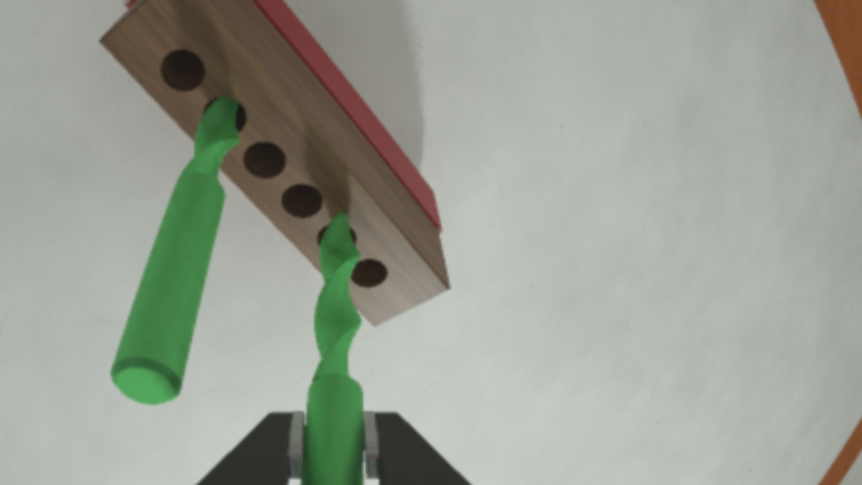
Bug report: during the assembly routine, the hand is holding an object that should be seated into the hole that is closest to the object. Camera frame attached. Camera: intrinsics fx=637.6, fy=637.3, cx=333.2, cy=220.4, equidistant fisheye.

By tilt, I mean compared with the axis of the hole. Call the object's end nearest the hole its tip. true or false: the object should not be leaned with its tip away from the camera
true
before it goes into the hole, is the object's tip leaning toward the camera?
no
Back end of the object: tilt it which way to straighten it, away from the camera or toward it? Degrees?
Away from the camera, 6°
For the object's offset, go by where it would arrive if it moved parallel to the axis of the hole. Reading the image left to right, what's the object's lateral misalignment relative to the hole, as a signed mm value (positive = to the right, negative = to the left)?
+1.1 mm
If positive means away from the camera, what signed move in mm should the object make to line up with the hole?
+3.9 mm
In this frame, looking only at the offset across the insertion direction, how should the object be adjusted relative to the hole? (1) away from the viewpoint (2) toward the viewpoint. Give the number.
1
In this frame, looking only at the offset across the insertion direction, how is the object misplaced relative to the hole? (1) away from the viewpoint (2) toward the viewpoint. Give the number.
2
